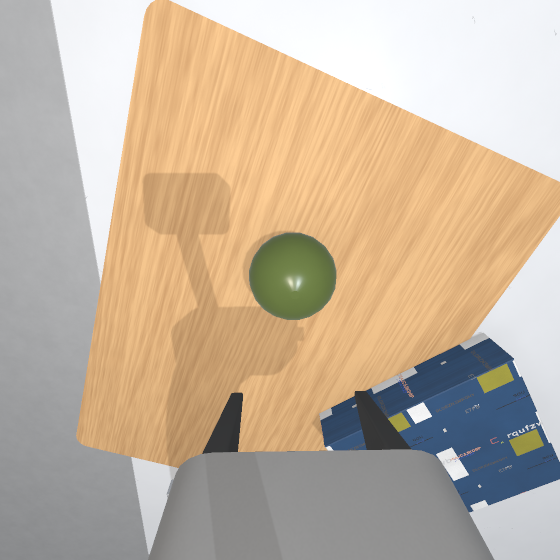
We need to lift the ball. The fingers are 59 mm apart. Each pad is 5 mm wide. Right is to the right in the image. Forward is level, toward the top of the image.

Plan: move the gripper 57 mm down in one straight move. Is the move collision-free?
Yes.
